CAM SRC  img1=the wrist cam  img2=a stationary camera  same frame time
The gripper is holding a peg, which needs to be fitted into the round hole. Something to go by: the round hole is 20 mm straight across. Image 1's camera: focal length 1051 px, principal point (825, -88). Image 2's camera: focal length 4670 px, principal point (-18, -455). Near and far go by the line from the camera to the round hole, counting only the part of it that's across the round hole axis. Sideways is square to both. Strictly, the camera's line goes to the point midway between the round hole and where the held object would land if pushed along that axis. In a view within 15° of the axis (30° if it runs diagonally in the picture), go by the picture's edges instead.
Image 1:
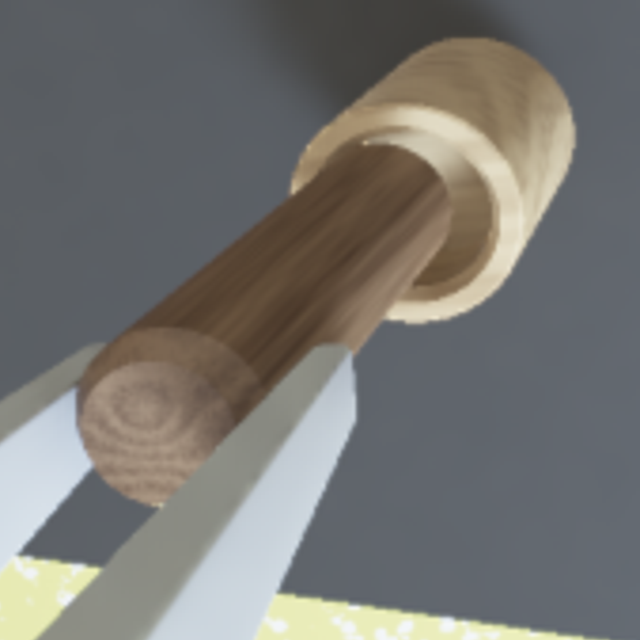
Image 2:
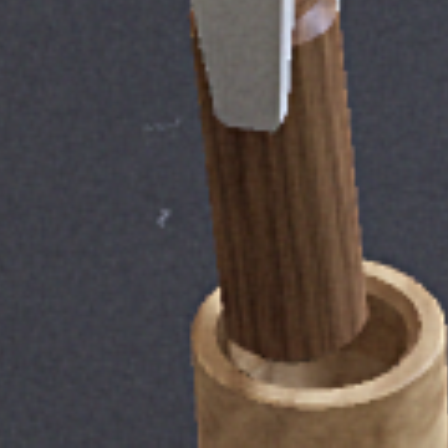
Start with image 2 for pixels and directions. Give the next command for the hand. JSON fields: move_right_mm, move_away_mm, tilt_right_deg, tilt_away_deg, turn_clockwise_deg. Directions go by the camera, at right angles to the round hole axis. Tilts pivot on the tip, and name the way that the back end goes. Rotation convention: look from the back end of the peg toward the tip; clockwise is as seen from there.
{"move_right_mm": 2.4, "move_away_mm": 0.8, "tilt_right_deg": 2, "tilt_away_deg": 0, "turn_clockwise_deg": 0}
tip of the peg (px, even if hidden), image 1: (390, 201)
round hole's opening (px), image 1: (405, 216)
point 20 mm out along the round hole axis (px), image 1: (326, 310)
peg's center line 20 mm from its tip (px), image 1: (306, 286)
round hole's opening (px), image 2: (317, 327)
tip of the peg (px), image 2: (296, 329)
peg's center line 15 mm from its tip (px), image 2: (284, 216)
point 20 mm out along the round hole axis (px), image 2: (309, 176)
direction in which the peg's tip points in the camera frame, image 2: [0.11, 0.89, 0.43]
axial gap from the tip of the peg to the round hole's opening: 0 mm
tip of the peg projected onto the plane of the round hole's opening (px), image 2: (296, 332)
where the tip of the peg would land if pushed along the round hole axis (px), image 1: (391, 200)
